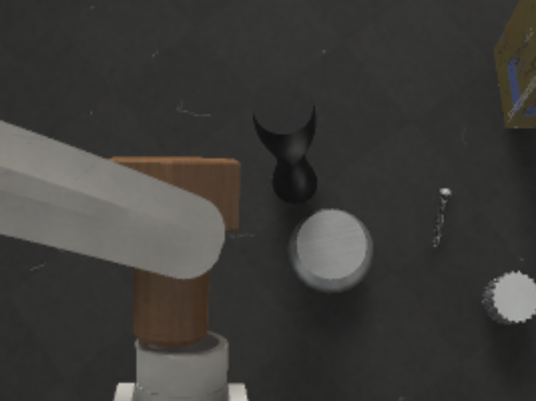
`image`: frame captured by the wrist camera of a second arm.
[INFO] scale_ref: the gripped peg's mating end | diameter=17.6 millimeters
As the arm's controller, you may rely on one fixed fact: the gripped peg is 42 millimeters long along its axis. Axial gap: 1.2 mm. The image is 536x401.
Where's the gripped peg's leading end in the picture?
(170, 339)
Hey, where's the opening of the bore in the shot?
(182, 341)
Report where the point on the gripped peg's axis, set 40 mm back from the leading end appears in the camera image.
(173, 168)
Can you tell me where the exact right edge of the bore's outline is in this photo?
(219, 341)
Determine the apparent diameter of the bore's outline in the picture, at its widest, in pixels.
74 px
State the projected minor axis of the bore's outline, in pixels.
23 px
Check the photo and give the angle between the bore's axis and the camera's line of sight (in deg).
72°
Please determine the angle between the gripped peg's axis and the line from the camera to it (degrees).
74°
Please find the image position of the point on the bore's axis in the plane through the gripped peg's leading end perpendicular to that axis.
(182, 336)
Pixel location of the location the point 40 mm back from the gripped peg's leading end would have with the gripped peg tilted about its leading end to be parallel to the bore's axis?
(170, 169)
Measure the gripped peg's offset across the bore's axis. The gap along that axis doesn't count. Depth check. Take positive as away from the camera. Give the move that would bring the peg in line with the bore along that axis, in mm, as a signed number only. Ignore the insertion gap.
+2.5
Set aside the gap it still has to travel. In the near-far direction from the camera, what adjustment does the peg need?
Move it farther from the camera.
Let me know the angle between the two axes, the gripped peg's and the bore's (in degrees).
2°
